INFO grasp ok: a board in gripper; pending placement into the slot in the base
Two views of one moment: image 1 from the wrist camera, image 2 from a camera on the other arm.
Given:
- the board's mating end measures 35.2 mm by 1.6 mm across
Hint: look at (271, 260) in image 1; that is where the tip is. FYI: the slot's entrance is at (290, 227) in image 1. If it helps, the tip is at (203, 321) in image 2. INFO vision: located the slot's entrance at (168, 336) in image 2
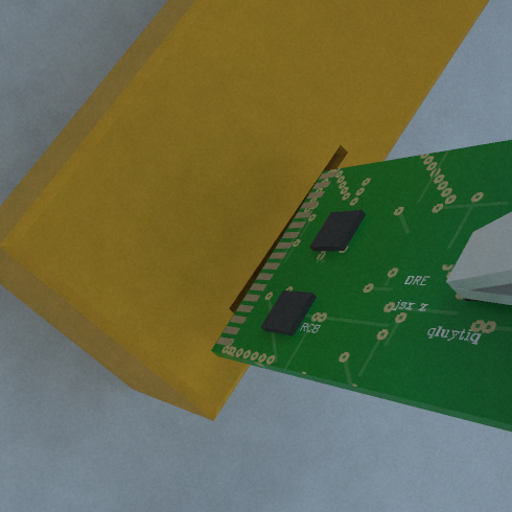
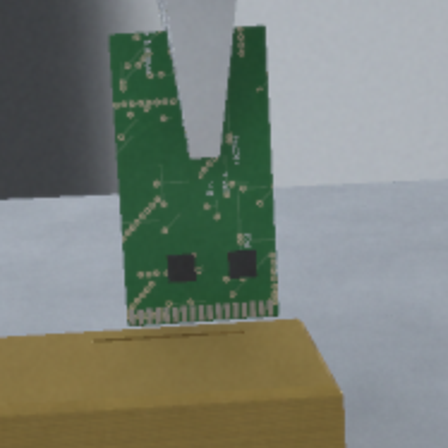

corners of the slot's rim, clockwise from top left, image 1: (340, 144), (347, 152), (237, 316), (228, 308)
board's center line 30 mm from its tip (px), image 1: (425, 262)
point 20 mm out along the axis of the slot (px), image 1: (377, 218)
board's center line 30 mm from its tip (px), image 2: (196, 193)
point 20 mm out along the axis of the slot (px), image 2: (162, 253)
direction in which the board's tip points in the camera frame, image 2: [0.06, 0.99, 0.10]
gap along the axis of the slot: 3.7 mm
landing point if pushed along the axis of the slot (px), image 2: (204, 336)
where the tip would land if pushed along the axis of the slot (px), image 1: (258, 261)
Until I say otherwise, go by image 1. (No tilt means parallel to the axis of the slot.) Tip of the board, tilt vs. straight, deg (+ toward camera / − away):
2°
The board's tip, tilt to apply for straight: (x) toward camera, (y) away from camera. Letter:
y
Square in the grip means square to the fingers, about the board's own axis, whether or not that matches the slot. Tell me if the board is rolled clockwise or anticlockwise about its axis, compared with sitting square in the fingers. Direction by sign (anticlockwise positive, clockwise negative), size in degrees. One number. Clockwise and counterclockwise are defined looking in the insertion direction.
0
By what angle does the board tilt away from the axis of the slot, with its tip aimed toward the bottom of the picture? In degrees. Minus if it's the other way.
-2
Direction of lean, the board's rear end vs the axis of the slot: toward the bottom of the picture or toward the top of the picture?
down
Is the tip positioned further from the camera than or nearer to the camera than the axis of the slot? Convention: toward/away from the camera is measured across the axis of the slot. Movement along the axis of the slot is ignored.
nearer
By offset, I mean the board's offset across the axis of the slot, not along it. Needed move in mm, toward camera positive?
-6.8 mm
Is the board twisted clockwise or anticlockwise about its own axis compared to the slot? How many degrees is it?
anticlockwise, 2°
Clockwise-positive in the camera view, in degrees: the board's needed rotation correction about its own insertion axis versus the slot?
2°
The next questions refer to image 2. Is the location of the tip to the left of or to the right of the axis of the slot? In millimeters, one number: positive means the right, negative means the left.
+8.4
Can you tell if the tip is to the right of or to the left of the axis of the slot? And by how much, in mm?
right, 8.4 mm
